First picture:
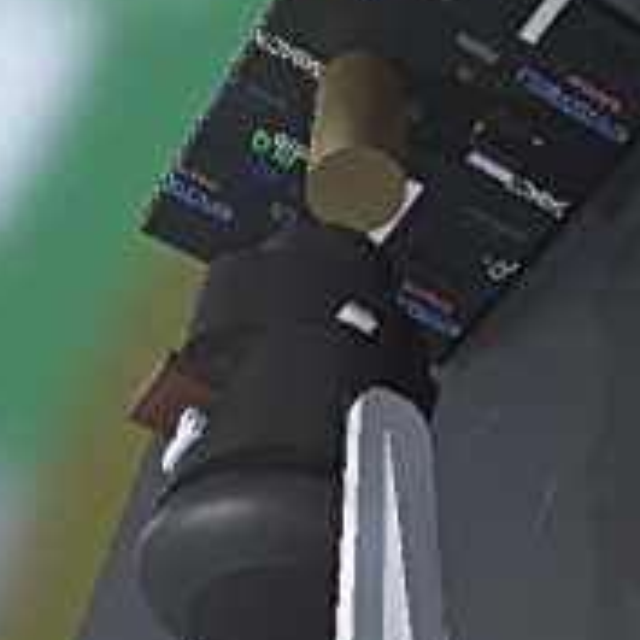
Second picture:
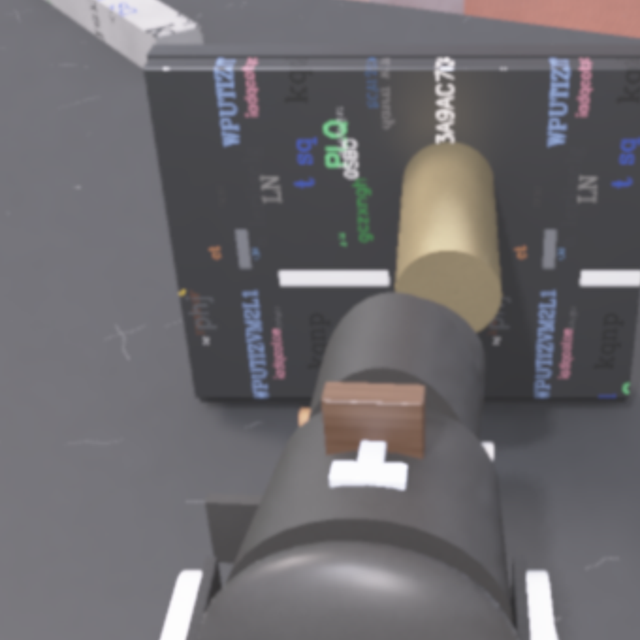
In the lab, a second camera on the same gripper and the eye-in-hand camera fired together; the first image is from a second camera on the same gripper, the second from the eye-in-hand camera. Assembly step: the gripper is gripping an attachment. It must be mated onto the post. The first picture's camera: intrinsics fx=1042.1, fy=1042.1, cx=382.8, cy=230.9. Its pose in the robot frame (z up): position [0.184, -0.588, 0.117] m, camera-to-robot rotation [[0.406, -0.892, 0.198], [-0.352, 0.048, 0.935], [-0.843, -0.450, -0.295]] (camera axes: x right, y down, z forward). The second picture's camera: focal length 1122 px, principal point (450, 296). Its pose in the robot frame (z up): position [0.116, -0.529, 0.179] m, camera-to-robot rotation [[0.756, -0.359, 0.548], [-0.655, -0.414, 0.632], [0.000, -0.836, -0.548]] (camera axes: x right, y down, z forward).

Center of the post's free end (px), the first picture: (356, 191)
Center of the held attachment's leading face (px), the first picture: (323, 280)
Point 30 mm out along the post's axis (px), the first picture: (352, 282)
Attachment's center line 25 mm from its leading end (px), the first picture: (311, 378)
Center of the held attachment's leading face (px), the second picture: (407, 360)
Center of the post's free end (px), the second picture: (448, 295)
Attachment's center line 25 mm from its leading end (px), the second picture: (391, 461)
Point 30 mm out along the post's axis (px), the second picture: (447, 397)
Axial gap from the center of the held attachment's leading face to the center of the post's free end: 23 mm
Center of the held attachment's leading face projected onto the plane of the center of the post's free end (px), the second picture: (411, 286)
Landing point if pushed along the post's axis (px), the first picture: (328, 211)

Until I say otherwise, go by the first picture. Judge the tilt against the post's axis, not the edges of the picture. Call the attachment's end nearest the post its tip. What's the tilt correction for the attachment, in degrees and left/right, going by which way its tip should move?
1.6° left

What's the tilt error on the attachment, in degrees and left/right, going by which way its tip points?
1.6° right

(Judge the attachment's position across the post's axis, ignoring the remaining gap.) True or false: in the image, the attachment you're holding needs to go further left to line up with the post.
False

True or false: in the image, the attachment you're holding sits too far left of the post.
True

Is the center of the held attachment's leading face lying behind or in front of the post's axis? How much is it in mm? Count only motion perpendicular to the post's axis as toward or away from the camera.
Behind, 5 mm

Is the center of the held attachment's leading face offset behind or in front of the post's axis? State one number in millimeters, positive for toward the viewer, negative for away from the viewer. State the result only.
-5

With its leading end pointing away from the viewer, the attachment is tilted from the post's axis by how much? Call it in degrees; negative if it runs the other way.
-2.9
